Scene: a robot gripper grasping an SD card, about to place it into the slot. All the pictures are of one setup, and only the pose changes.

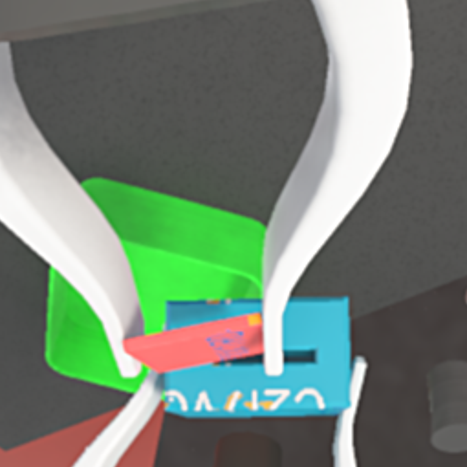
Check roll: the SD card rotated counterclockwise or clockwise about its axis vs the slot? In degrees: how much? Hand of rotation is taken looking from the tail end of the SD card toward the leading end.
10° counterclockwise
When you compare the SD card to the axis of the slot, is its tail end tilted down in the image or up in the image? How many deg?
0°
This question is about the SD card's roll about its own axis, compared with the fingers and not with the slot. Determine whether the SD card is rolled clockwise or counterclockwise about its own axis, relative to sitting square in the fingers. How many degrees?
10° counterclockwise
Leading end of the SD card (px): (212,357)
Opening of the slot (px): (264,356)
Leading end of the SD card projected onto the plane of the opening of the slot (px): (220,367)

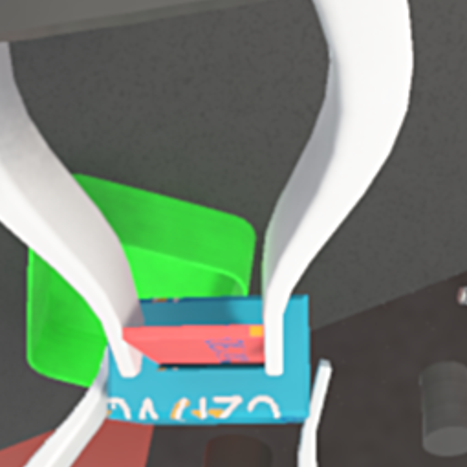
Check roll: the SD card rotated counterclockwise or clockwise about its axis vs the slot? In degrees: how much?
0°
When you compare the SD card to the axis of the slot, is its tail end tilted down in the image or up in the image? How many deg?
0°
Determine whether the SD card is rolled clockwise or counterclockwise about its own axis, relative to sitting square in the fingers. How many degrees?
0°
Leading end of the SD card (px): (212,357)
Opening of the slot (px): (214,359)
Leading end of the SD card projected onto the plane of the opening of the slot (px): (214,359)

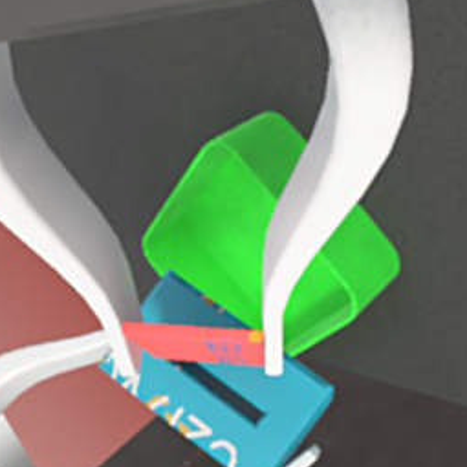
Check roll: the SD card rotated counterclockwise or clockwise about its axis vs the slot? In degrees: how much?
32° counterclockwise
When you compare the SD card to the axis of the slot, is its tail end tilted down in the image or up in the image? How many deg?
0°
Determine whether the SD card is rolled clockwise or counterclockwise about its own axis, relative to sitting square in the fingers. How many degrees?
5° clockwise
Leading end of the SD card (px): (212,357)
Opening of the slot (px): (213,384)
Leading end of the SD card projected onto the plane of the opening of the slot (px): (213,358)

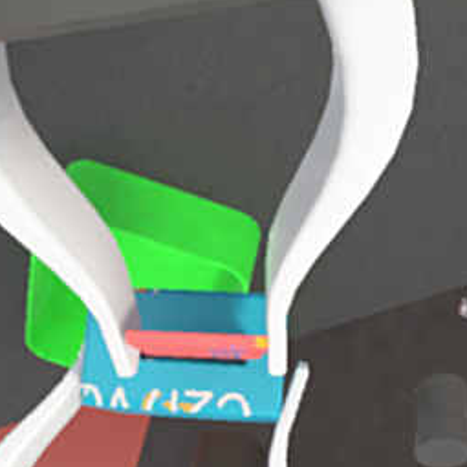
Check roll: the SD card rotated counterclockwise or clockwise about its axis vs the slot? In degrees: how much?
1° counterclockwise
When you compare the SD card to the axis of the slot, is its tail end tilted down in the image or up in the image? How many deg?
4° down
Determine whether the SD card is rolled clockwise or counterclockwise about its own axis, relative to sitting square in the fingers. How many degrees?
3° clockwise
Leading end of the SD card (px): (202,352)
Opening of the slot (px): (188,353)
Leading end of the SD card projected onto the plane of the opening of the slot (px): (204,354)
